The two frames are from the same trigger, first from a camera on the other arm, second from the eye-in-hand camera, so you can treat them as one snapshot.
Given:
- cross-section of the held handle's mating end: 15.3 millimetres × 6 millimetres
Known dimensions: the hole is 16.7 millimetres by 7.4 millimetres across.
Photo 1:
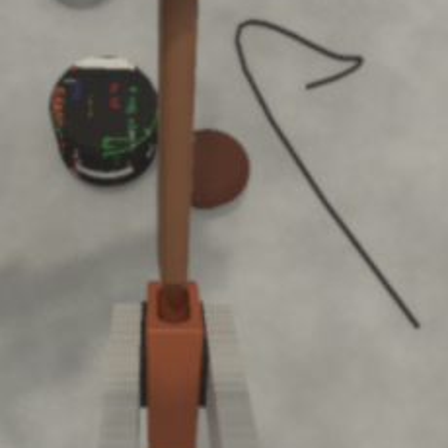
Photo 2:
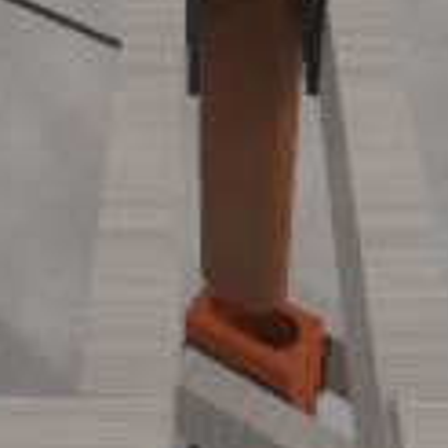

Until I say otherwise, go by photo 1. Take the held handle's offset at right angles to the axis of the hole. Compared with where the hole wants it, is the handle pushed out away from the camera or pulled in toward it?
Pushed out

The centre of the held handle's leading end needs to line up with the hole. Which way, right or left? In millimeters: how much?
right, 0.5 mm
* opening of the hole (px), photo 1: [173, 303]
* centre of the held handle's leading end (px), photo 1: [171, 282]
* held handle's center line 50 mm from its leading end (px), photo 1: [176, 26]
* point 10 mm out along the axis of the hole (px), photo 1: [174, 263]
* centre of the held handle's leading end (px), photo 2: [242, 298]
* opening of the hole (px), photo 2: [254, 317]
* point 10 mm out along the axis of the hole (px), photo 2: [255, 279]
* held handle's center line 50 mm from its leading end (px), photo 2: [248, 69]
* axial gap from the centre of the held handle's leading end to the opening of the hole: 4.1 mm
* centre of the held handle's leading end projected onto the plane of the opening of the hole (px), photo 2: [242, 313]
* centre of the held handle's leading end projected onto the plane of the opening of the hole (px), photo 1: [171, 298]
